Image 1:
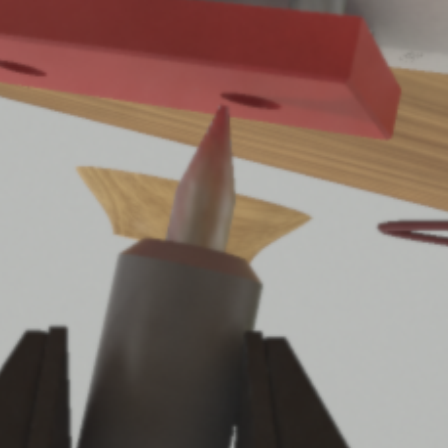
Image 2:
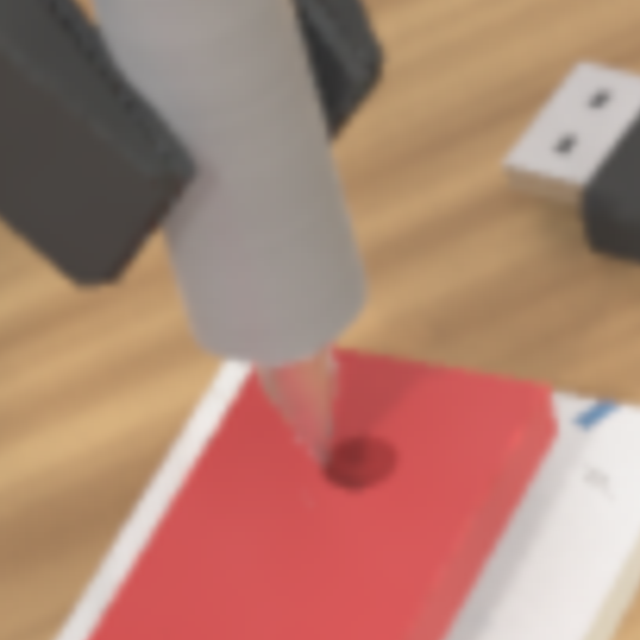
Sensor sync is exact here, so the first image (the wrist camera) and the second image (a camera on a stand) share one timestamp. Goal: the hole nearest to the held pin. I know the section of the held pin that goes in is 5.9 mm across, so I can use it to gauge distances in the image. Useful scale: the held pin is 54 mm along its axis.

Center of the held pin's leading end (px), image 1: [224, 106]
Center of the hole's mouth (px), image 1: [250, 101]
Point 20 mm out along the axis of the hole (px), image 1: [209, 298]
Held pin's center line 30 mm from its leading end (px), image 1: [161, 411]
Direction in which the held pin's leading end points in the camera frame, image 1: [0.21, -0.97, 0.12]
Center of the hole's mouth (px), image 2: [359, 462]
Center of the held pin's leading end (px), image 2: [323, 462]
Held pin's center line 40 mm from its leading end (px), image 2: [208, 58]
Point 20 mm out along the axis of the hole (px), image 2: [315, 273]
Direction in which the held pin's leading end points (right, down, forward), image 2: [0.15, 0.68, 0.72]
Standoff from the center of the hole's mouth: 1.3 mm
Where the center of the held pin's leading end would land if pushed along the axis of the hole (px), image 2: [326, 473]
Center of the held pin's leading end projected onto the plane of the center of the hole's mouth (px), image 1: [227, 93]

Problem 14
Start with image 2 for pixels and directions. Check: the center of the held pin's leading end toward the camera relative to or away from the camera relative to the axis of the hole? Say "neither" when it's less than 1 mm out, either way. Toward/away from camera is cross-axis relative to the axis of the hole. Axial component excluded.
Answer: neither

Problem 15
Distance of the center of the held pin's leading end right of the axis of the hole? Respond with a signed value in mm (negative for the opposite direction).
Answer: -2.8

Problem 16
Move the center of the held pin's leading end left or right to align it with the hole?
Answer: Right

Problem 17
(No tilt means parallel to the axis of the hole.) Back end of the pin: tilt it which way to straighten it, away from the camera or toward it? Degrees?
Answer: Toward the camera, 3°

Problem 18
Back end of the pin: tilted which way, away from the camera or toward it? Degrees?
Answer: Away from the camera, 3°

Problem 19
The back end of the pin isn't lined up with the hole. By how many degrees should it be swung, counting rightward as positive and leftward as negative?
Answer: +2°

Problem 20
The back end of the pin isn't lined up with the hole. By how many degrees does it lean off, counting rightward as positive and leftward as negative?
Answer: -2°
